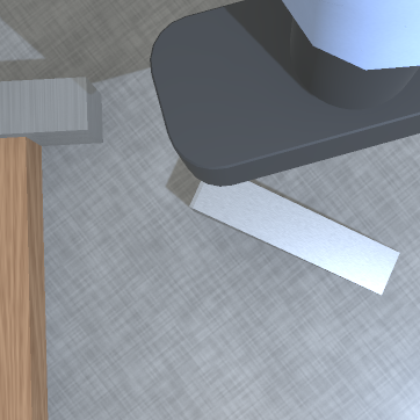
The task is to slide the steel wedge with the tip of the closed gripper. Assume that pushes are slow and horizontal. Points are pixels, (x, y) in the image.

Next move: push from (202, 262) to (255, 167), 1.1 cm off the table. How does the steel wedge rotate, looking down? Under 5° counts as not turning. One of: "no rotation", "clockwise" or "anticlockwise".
clockwise
